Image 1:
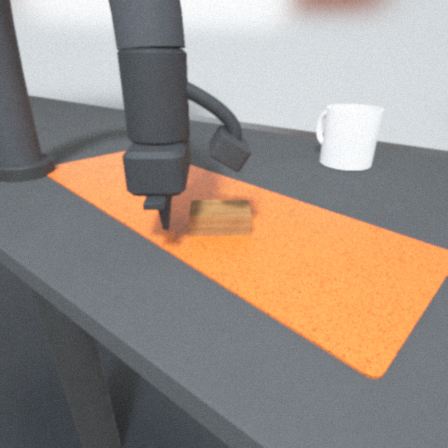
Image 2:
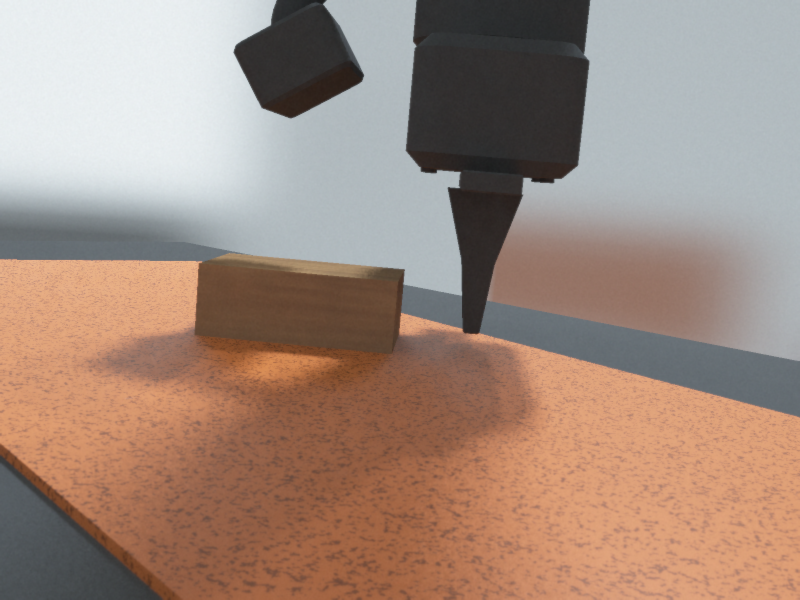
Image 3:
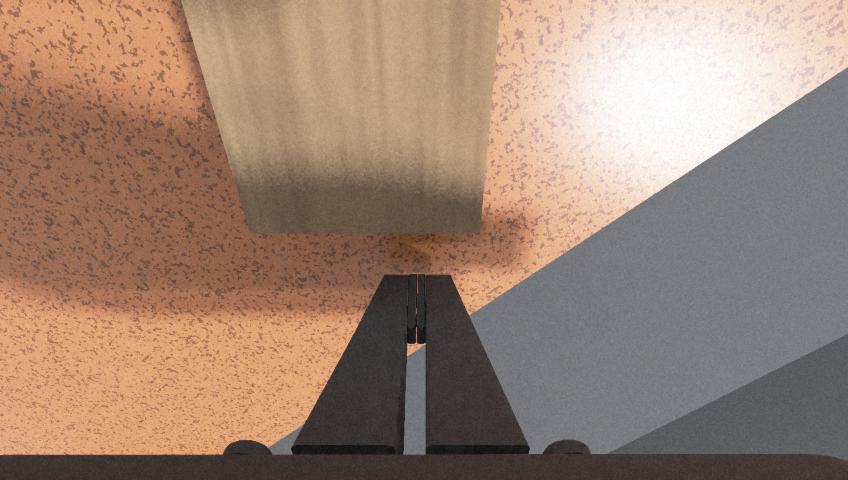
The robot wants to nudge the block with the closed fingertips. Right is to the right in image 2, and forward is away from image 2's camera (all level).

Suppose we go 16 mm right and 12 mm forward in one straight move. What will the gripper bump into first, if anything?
Nothing
